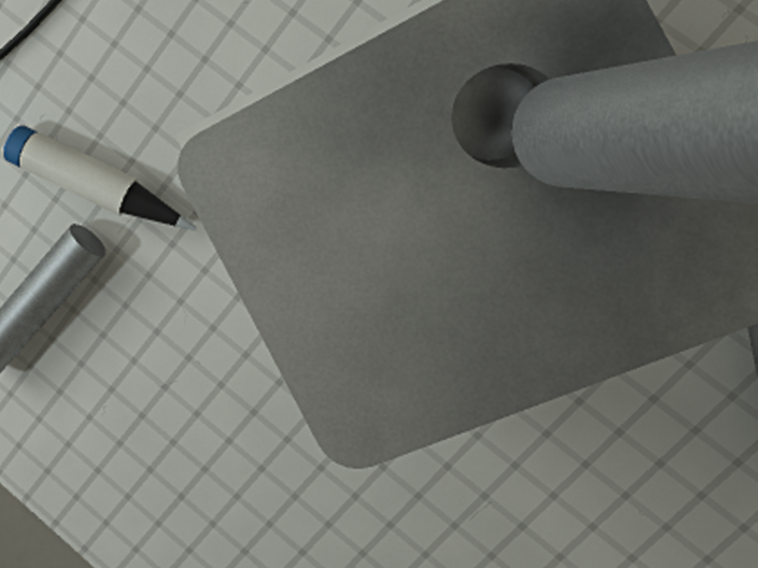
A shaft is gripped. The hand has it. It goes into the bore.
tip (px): (566, 132)
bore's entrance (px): (507, 116)
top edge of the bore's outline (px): (509, 63)
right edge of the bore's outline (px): (564, 116)
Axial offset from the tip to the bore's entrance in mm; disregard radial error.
Can't tell exactly when looking along the axis: roughly 0 to 13 mm. A look from the side would help.
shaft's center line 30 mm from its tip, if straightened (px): (629, 143)
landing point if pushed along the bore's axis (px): (556, 130)
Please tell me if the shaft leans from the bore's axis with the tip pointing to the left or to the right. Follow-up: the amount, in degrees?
left, 16 deg
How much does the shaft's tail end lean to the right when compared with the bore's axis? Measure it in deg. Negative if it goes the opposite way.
16
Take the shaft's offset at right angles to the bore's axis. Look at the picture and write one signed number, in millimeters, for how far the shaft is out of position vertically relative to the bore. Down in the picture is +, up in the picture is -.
+2.5 mm
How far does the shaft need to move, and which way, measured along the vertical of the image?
2.5 mm toward the top
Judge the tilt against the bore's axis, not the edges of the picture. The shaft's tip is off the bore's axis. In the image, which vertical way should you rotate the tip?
Up
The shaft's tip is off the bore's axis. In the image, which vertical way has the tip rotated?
Down
